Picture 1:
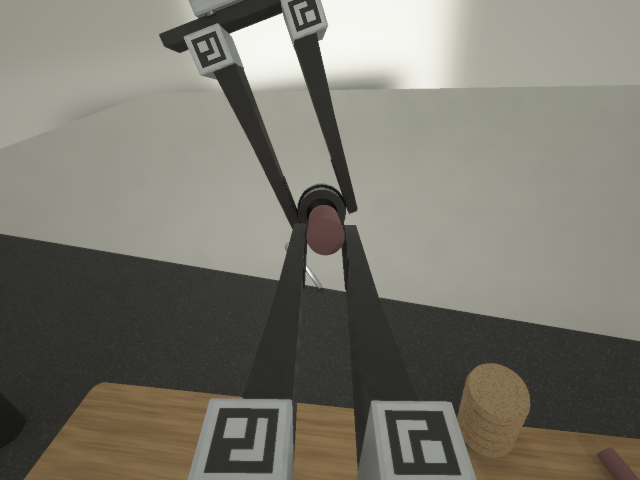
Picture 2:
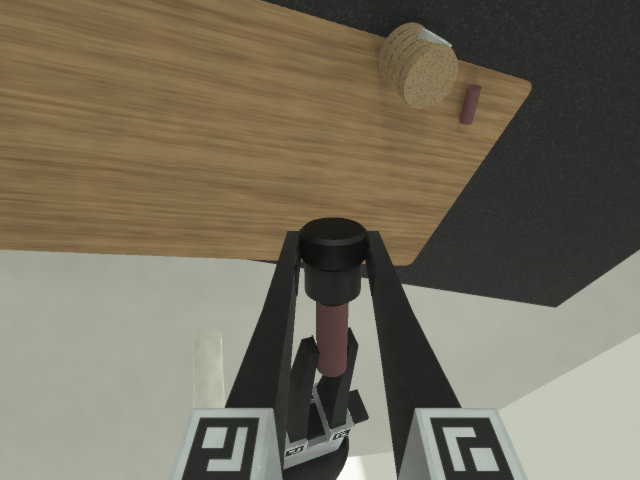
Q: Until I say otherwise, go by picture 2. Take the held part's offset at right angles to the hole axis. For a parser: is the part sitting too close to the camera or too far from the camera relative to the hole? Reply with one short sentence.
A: It is too far from the camera.
